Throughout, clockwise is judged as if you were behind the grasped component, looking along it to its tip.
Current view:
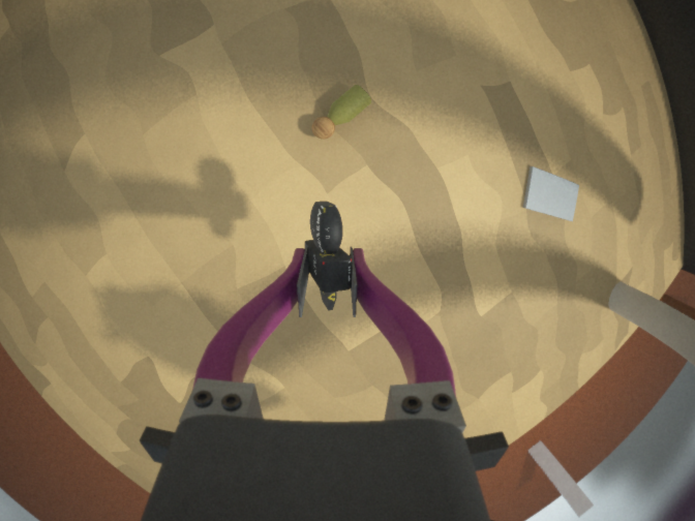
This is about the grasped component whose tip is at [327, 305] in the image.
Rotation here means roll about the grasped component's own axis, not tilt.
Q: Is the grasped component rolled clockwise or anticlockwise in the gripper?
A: Anticlockwise

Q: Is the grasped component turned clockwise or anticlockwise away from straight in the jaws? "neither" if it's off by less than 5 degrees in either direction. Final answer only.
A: Anticlockwise
